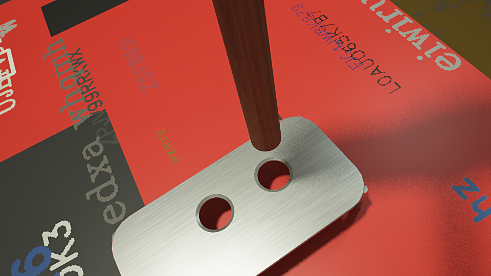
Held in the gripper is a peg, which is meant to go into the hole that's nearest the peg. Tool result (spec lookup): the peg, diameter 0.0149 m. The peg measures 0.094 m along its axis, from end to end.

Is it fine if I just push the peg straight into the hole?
Yes. It's lined up and straight, so push it straight in.
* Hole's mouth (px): [273, 174]
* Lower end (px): [265, 138]
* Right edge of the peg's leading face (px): [281, 134]
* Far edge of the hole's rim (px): [270, 159]
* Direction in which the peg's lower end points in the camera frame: [0.15, 0.50, 0.85]
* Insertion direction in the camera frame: [0.15, 0.50, 0.85]
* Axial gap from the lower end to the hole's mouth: 42 mm
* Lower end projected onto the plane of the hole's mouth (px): [273, 174]
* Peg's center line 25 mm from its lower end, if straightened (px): [259, 108]
